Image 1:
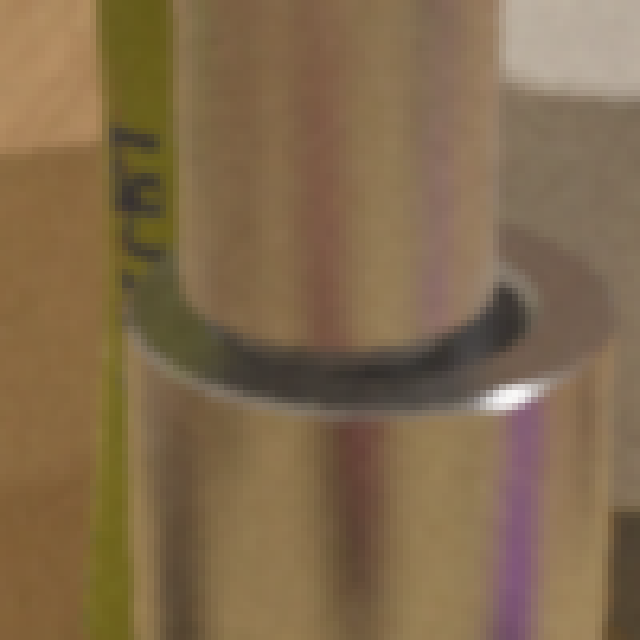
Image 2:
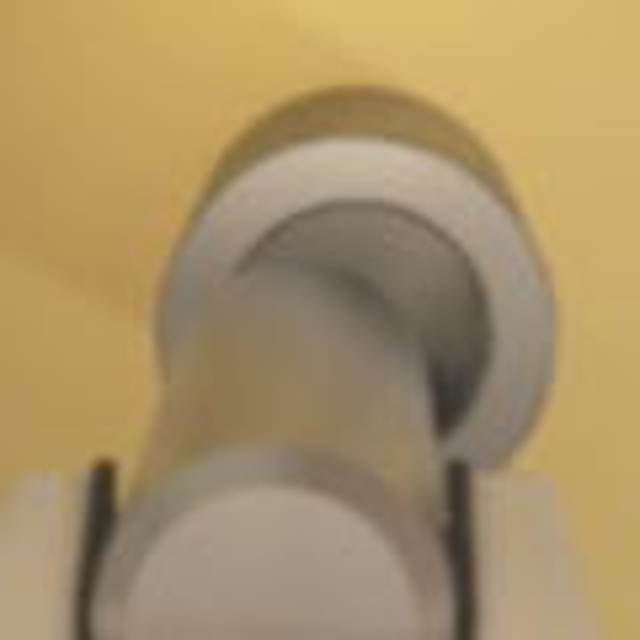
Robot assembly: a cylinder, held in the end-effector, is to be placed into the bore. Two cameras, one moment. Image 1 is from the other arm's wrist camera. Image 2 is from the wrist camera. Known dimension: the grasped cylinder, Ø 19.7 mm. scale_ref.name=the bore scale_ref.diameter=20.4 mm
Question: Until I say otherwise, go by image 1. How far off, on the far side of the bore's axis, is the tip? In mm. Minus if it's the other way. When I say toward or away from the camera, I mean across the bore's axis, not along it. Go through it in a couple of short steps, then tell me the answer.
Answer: Tip at [338, 312], bore at [370, 304]
Gap along the axis ≈ 1.6 mm
Pushed straight in, it lands at [338, 338]
Its miss has a component of 33.8 px towards the camera
Scale that way ≈ 6.68 px/mm
Offset = 33.8 / 6.68 = 5.1 mm
Answer: -5.1
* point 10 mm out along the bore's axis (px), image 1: [371, 140]
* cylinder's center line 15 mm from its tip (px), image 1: [338, 59]
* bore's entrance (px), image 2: [356, 336]
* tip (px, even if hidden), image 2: [299, 380]
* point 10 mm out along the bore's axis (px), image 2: [356, 358]
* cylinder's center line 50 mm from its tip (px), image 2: [283, 532]
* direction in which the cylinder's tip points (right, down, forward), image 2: [0.01, -0.13, 0.99]
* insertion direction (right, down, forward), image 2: [0.01, -0.12, 0.99]
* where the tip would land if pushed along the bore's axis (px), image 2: [300, 376]
